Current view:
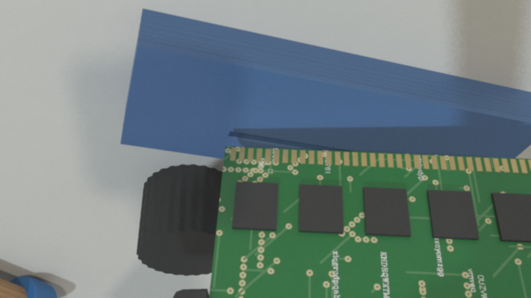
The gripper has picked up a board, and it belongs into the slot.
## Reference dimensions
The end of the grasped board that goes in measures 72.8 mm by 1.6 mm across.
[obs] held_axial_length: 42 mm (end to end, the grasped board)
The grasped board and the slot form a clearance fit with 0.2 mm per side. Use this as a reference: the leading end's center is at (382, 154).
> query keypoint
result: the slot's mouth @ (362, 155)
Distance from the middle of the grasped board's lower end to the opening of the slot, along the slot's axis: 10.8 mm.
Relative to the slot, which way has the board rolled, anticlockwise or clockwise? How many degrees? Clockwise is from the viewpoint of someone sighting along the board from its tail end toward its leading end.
18° anticlockwise
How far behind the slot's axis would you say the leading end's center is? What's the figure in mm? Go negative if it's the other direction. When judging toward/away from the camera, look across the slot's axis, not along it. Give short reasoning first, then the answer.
Leading end at (382, 154), slot at (362, 155)
Gap along the axis ≈ 10.8 mm
Pushed straight in, it lands at (374, 118)
Its miss has a component of 34.3 px toward the viewer
Scale that way ≈ 2.32 px/mm
Offset = 34.3 / 2.32 = 14.8 mm
=> -14.8
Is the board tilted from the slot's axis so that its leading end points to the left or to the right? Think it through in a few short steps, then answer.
Leading end at (382, 154)
30 mm back along its center line: (392, 279)
If it were straight, that would be at (408, 275)
The difference has a component of 16.8 px to the left
At about 5.11 px/mm, that's 16.8 / 5.11 = 3.3 mm
Its tail end leans asin(3.3 / 30) = 6° that way, so its leading end points to the right
=> right
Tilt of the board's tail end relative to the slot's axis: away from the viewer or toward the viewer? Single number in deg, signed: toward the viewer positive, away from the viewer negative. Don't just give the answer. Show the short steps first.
If it were straight, the board would be seen about 56° from end-on
It's seen about 58° from end-on
Its tail end leans 58 - 56 = 2° away from the viewer, so its leading end points toward the viewer
=> -2
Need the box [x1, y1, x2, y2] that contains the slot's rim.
[232, 132, 476, 175]
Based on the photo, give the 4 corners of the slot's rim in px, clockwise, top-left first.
(235, 132), (476, 171), (472, 175), (232, 137)
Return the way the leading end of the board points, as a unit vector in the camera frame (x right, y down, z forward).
[0.05, -0.84, 0.54]
